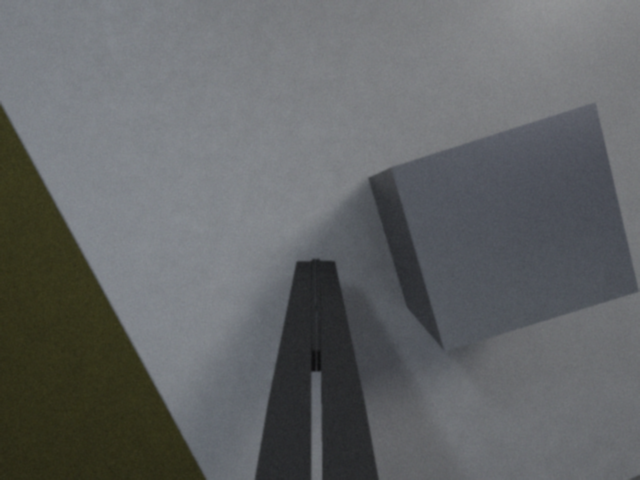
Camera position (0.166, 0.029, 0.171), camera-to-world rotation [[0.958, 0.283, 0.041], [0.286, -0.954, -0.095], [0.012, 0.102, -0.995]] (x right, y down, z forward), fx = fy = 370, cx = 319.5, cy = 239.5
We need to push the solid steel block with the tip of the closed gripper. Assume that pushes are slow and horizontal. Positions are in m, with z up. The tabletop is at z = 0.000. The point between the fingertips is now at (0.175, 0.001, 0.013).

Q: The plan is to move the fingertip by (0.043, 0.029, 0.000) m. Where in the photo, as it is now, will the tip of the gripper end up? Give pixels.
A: (430, 234)

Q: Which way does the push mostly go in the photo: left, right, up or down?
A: right

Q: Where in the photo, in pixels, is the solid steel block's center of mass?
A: (482, 225)

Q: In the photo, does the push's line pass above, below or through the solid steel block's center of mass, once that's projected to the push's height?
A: Through it

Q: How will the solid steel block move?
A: It slides along with almost no turn.
